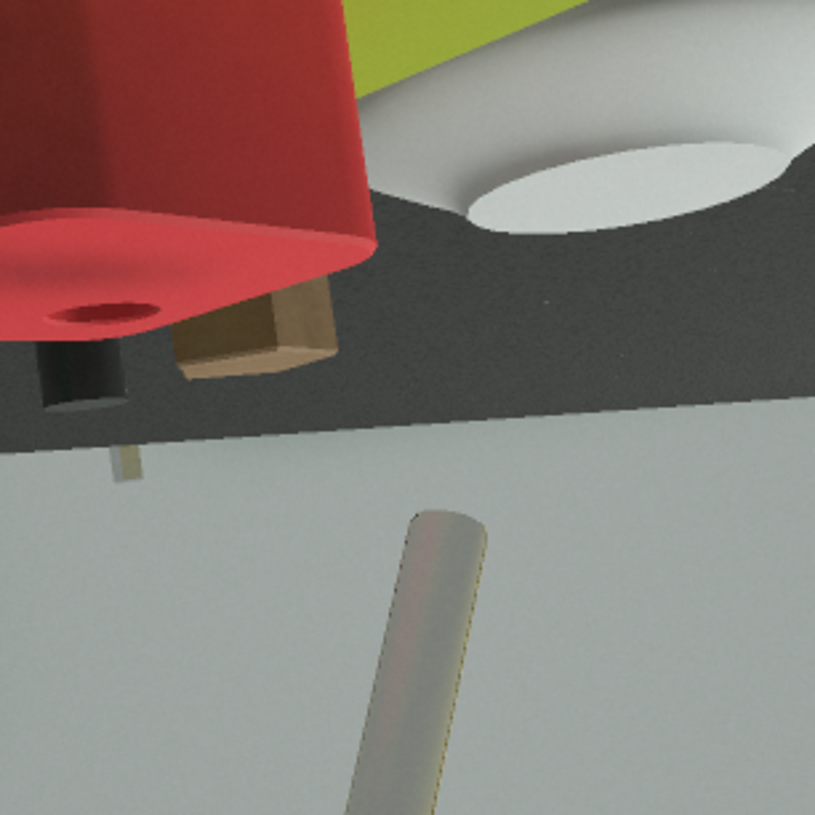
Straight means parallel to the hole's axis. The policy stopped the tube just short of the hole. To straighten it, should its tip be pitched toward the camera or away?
Its tip should be pitched toward the camera.

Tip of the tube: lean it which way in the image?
Left

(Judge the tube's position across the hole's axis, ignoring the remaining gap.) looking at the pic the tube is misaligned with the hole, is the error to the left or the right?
to the right

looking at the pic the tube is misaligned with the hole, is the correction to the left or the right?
to the left
